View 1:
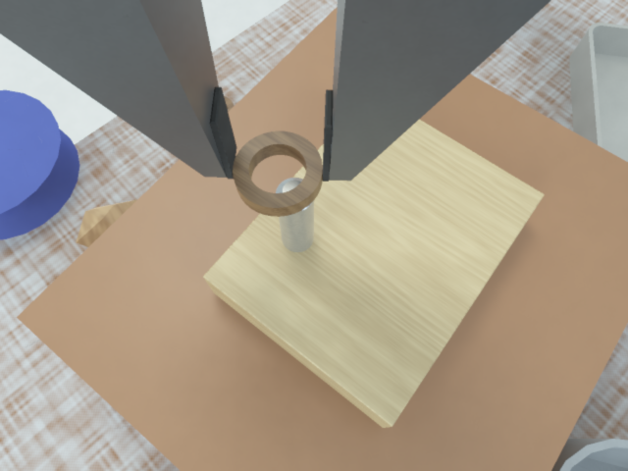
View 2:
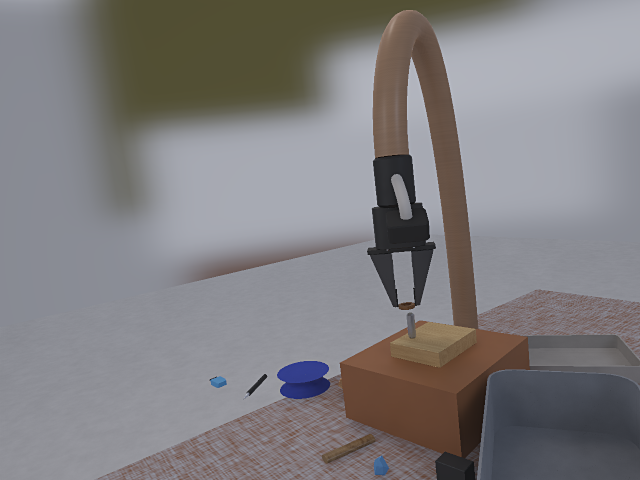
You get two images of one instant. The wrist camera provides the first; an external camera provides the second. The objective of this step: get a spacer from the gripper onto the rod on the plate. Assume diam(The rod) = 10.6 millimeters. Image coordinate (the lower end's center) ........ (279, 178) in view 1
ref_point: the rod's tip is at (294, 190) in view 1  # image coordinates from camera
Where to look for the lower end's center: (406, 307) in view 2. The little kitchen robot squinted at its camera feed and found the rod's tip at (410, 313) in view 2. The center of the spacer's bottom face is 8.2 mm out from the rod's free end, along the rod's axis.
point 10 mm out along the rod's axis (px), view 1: (293, 171)
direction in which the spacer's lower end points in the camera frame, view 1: [0.02, 0.41, 0.91]
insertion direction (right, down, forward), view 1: [-0.01, 0.39, 0.92]
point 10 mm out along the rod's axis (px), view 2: (409, 306)
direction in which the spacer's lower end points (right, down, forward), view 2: [0.14, 0.98, 0.10]
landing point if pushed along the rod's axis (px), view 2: (407, 313)
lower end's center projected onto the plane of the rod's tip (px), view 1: (281, 193)
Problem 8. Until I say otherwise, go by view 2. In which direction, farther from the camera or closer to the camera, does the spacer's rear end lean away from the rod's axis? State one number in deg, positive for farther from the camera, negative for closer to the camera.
+1.3
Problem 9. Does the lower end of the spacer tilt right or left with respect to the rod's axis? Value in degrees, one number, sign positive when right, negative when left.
+1.4
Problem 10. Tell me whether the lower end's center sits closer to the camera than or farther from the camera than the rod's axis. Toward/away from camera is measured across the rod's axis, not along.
closer
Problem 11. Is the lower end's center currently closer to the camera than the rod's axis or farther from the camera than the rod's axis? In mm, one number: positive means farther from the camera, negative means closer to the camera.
-0.9
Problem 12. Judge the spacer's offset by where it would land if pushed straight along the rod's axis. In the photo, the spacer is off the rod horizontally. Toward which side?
The left side
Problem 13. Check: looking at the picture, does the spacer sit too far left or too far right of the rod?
Too far left
